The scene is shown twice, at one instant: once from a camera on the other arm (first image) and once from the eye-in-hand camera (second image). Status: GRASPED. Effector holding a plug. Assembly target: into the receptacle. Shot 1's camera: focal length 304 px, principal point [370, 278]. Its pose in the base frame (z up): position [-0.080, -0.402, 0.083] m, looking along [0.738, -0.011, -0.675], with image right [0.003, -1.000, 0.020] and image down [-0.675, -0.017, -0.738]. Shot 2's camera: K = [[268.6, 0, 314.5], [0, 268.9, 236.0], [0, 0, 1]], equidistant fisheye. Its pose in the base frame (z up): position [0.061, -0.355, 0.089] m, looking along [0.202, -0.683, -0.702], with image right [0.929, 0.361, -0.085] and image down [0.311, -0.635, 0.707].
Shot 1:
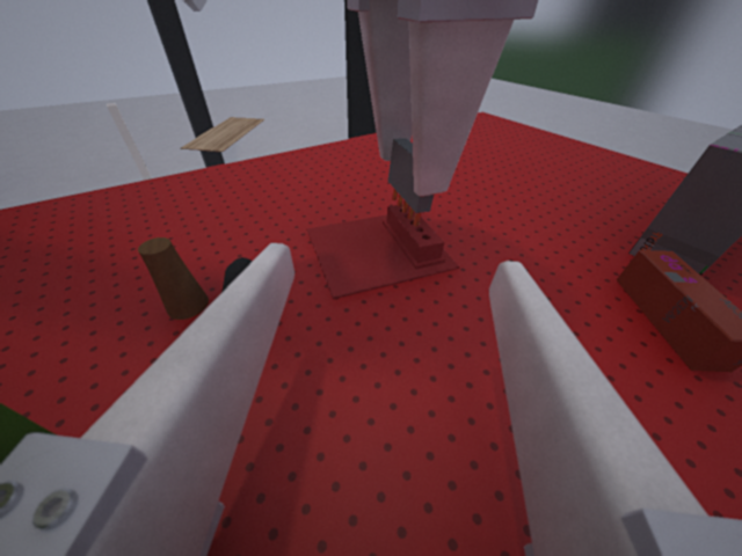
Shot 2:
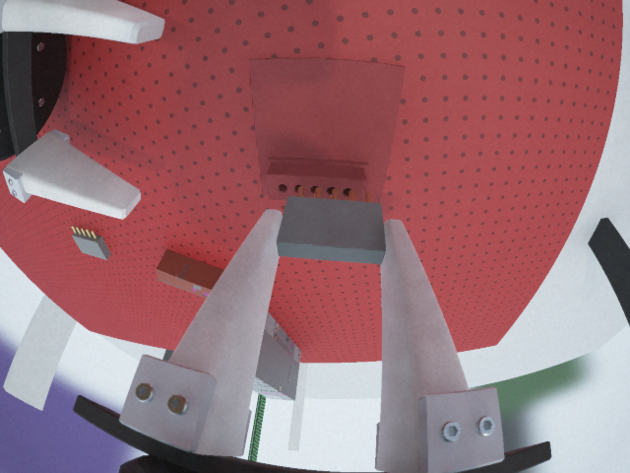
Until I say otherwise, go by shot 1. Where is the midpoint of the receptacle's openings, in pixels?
[413, 222]
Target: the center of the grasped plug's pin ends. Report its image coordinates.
[404, 211]
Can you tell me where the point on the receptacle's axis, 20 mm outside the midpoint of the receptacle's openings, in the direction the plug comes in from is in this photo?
[418, 192]
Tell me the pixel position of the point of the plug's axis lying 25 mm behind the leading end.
[411, 172]
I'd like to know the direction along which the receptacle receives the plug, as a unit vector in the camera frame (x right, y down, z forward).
[-0.02, 0.74, 0.67]
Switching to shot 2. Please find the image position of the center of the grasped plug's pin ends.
[335, 191]
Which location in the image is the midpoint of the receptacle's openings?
[315, 190]
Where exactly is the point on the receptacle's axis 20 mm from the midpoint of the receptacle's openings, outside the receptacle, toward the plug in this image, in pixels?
[311, 217]
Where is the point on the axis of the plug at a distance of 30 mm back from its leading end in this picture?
[331, 239]
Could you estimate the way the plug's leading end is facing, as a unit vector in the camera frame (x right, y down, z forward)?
[0.10, -0.75, 0.65]
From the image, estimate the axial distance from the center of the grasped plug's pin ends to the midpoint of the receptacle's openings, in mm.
3 mm
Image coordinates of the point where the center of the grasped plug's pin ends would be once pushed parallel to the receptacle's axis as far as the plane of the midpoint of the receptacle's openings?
[335, 187]
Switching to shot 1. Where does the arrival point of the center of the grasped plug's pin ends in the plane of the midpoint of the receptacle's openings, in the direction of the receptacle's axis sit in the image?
[404, 215]
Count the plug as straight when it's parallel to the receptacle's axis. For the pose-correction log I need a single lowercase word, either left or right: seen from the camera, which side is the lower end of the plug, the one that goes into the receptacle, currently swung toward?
left
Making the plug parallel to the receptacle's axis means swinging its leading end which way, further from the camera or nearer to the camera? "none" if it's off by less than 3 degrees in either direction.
none
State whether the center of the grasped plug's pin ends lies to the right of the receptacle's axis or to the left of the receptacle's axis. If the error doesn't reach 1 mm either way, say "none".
Left
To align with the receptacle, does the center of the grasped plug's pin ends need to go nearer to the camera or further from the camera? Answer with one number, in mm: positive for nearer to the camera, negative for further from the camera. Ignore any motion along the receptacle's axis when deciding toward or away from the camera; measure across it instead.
7
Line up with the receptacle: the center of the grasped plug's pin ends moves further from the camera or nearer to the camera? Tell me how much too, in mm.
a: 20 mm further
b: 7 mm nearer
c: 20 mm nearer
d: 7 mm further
b
